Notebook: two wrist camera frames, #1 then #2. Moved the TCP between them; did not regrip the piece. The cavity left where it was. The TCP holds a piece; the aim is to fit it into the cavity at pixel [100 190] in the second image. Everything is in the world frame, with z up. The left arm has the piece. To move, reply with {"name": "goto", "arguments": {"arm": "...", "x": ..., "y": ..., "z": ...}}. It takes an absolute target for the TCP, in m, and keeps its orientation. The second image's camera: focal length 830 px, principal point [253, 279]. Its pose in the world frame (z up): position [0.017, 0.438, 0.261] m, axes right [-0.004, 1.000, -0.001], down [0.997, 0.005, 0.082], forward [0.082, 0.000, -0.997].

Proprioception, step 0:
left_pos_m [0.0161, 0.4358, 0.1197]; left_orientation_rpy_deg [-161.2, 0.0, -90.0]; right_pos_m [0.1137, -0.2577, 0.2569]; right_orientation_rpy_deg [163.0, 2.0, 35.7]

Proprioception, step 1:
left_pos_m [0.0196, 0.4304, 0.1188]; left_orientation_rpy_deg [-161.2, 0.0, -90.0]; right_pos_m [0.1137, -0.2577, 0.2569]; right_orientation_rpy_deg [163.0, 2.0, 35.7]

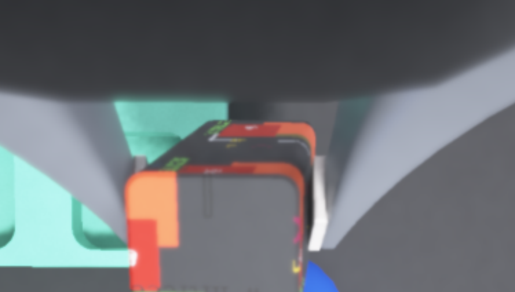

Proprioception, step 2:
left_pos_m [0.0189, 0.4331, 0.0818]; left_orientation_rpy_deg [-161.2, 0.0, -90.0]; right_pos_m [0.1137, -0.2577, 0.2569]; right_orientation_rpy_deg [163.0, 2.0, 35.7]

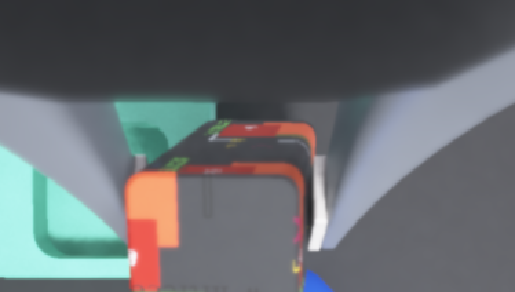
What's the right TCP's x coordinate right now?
0.1137 m
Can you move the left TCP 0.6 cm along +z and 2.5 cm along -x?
{"name": "goto", "arguments": {"arm": "left", "x": -0.0061, "y": 0.4331, "z": 0.0878}}
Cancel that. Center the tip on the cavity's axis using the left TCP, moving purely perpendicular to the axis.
{"name": "goto", "arguments": {"arm": "left", "x": 0.0223, "y": 0.3890, "z": 0.0818}}
